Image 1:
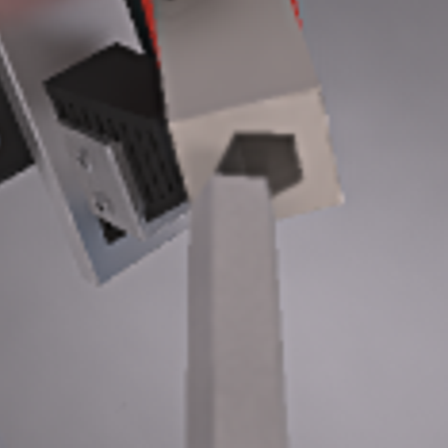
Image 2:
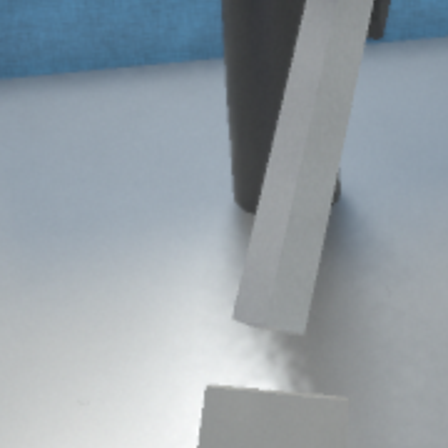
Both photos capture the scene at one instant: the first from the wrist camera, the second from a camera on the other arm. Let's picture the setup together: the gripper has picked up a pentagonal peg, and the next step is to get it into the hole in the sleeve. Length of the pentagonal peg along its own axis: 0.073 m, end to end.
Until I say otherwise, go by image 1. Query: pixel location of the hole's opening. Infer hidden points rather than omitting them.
(259, 167)

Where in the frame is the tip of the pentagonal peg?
(234, 203)

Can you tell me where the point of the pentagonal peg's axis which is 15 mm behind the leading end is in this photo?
(237, 319)

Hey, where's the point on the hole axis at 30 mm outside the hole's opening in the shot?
(306, 364)

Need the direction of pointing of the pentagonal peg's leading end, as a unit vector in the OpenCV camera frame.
[-0.08, -0.59, 0.81]

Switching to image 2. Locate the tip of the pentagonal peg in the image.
(268, 328)

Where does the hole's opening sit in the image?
(279, 400)

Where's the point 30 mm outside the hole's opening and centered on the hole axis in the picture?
(302, 170)

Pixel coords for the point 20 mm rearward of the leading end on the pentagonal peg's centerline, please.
(303, 170)

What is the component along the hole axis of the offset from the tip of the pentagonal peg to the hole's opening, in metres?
0.008

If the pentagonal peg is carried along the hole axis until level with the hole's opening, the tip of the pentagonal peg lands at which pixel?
(261, 394)

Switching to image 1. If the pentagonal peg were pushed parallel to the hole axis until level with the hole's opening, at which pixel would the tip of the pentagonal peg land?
(225, 159)

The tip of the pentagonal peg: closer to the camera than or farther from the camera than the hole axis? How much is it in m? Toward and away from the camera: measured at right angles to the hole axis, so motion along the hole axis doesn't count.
0.002 m closer

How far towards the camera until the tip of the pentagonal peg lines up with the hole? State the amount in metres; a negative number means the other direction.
-0.002

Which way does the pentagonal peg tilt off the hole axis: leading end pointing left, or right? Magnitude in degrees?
7 deg right

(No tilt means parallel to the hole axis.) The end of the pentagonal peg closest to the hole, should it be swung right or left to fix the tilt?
It should be swung left.

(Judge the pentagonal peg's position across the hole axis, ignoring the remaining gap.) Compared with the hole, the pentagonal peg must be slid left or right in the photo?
Right

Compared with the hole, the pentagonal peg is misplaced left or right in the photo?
Left

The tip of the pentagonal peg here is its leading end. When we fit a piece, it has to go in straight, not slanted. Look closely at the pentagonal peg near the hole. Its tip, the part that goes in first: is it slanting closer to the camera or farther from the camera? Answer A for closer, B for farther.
A

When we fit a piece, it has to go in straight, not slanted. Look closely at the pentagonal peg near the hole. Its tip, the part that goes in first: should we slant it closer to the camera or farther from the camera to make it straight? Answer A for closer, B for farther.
B

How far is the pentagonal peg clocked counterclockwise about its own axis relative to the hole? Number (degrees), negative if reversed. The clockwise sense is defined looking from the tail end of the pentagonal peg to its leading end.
-1
